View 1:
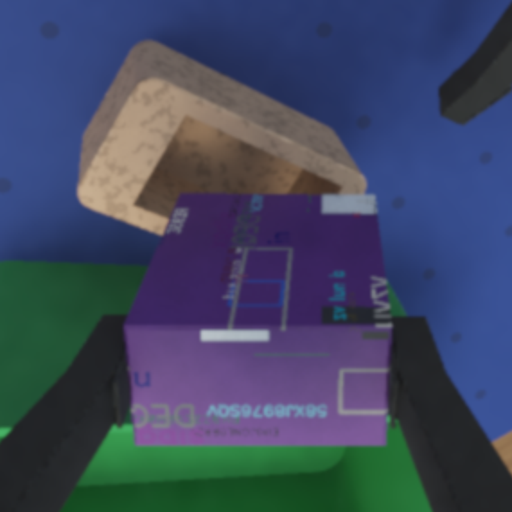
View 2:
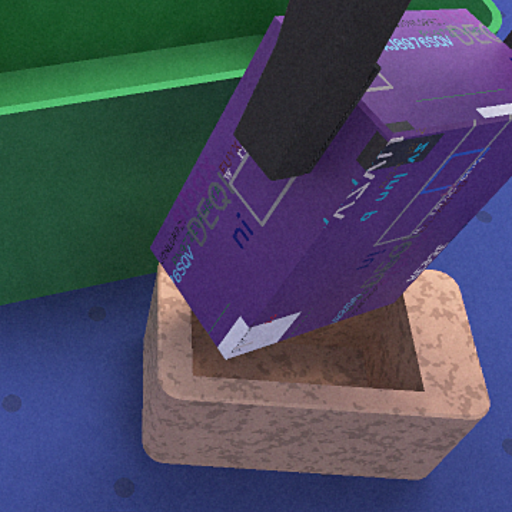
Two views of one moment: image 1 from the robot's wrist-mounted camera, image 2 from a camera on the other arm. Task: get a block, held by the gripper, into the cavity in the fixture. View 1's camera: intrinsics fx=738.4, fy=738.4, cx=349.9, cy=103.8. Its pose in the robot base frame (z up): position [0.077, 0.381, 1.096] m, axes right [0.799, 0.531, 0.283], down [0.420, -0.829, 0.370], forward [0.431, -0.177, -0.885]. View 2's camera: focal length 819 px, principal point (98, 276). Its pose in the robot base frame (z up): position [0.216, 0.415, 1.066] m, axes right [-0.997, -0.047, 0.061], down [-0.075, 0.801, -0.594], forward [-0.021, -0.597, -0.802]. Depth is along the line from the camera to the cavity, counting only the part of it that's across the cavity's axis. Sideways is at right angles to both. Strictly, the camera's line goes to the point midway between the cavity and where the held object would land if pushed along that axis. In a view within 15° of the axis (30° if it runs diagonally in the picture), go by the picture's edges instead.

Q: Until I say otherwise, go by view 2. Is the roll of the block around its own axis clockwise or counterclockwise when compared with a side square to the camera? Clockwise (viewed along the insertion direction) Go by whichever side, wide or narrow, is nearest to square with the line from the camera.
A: clockwise
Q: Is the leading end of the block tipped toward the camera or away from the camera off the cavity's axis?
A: toward
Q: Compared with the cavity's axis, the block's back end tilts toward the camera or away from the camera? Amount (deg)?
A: away, 11°
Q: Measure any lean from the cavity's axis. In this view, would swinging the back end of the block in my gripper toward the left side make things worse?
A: No
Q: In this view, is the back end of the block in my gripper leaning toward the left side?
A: No
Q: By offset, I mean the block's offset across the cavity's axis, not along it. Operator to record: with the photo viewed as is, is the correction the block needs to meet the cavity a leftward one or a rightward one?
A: Rightward
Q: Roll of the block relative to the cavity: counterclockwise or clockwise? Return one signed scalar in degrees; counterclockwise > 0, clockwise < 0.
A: +31
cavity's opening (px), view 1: (242, 195)
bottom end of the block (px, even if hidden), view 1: (278, 241)
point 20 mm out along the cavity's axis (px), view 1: (252, 229)
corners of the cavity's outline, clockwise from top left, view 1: (185, 114), (343, 186), (291, 266), (132, 205)
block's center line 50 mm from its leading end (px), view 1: (264, 352)
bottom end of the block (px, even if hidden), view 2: (275, 278)
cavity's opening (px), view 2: (302, 327)
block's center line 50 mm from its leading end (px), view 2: (395, 114)
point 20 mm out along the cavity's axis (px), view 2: (324, 280)
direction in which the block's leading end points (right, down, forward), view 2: [-0.31, 0.63, 0.71]
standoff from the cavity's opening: 16.6 mm
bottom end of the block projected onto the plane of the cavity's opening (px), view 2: (259, 317)
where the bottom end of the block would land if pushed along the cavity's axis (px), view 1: (268, 213)
